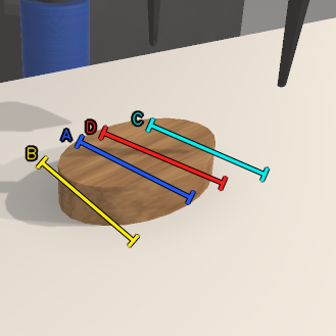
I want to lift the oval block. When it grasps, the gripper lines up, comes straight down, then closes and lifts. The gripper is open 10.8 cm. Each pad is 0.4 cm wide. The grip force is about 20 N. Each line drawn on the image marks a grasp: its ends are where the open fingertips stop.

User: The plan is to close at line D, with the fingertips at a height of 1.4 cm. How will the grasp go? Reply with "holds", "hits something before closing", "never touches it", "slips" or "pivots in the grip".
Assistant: holds
